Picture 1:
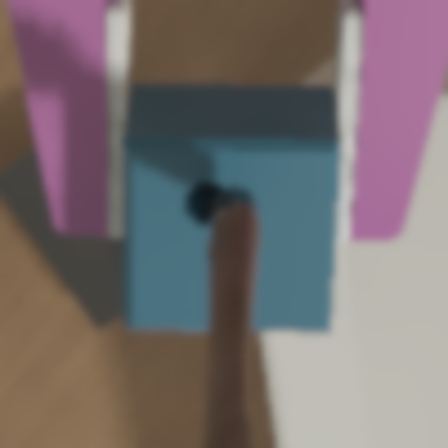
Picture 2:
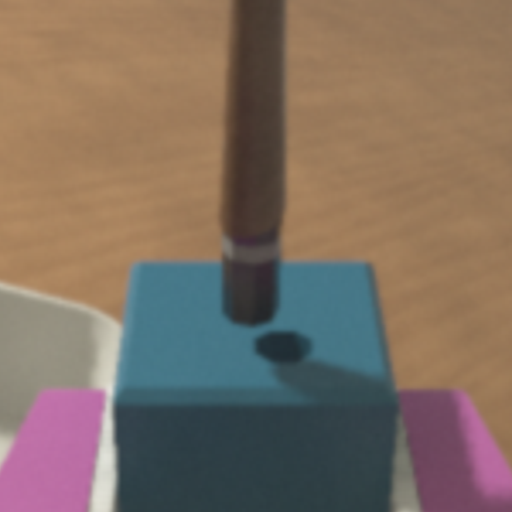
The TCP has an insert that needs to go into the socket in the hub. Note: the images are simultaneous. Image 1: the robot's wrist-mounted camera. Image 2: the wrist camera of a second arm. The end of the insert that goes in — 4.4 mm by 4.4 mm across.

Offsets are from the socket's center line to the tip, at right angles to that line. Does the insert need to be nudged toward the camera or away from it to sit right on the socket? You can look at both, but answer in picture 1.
Away from it

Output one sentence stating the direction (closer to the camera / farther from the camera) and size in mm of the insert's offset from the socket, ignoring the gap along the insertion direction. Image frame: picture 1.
The insert is 1.9 mm closer to the camera.
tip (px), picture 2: [250, 312]
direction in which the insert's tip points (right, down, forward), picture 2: [-0.02, 0.83, 0.56]
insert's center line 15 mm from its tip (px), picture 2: [254, 147]
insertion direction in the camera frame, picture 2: [0.00, 0.84, 0.54]
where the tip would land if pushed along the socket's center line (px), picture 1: [234, 188]
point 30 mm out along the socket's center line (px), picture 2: [291, 3]
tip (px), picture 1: [234, 205]
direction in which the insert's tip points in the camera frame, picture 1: [0.02, -0.48, 0.88]

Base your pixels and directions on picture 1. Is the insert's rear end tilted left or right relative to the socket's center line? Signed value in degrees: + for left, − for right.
+1

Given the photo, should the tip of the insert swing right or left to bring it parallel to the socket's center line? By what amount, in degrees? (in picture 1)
1 degree left

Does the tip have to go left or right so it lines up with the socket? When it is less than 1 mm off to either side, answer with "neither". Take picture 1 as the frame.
left

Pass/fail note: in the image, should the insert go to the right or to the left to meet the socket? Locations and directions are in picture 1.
To the left
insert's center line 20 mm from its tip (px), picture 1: [232, 284]
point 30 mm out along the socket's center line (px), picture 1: [203, 332]
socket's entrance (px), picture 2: [283, 346]
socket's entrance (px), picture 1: [207, 204]
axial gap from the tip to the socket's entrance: 4.6 mm
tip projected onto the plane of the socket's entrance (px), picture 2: [250, 358]
